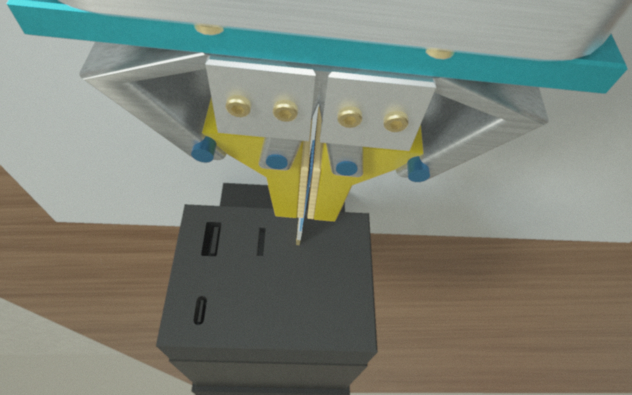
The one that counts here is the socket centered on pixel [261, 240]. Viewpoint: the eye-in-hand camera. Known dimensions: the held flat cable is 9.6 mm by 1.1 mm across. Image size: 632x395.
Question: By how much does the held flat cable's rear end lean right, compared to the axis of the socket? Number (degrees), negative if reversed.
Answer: 2.2
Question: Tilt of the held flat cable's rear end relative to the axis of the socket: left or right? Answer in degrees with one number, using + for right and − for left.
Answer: 2.2
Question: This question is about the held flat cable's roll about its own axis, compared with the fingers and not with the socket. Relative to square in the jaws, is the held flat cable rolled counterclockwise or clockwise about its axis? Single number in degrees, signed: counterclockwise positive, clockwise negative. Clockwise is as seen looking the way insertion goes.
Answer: 0.0
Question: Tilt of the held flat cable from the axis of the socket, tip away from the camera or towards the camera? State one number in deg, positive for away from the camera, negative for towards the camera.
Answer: 0.0
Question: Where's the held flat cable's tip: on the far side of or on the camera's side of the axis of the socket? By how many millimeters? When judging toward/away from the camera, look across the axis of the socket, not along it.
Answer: far side, 3.1 mm
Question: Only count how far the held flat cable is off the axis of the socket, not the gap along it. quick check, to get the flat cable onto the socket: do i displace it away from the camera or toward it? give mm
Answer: toward the camera, 3.1 mm
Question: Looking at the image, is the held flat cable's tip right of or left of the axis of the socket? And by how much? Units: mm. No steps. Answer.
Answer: right, 12.5 mm
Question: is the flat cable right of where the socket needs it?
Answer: yes
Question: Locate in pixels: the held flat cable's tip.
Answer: (298, 232)
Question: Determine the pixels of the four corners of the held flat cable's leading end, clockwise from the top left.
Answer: (298, 220), (301, 220), (299, 245), (296, 244)
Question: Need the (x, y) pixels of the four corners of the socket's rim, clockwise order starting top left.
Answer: (259, 226), (265, 227), (263, 255), (257, 255)
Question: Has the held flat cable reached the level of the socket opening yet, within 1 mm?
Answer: yes
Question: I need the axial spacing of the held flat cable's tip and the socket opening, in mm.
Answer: 0.2 mm
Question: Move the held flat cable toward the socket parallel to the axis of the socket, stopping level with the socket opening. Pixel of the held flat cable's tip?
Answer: (298, 232)
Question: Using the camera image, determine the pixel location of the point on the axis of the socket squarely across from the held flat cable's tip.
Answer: (261, 240)
